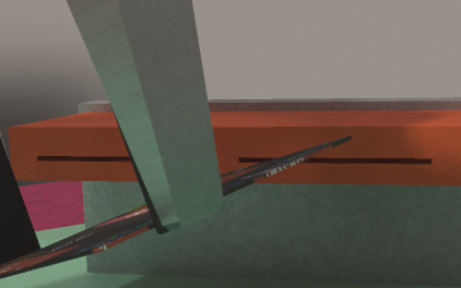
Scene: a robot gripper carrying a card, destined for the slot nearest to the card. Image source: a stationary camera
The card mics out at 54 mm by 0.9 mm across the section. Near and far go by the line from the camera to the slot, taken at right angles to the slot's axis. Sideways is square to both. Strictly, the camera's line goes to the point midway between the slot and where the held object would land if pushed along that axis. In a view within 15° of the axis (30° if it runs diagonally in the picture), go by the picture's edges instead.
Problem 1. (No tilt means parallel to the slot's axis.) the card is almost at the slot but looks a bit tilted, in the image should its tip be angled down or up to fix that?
its tip should be angled down.
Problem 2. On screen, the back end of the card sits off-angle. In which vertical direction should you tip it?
Up
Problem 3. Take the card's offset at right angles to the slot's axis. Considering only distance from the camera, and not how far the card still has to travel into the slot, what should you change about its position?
Move it closer to the camera
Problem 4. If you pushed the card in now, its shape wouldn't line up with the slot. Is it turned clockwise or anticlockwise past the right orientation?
It's turned anticlockwise past it.
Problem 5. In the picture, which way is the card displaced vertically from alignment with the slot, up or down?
Up
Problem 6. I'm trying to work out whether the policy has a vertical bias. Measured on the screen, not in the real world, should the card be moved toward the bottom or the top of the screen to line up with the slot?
Bottom
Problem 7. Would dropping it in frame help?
Yes
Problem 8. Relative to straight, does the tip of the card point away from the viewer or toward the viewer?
toward
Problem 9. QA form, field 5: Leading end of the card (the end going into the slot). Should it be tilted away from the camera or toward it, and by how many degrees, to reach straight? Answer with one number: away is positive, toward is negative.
19°
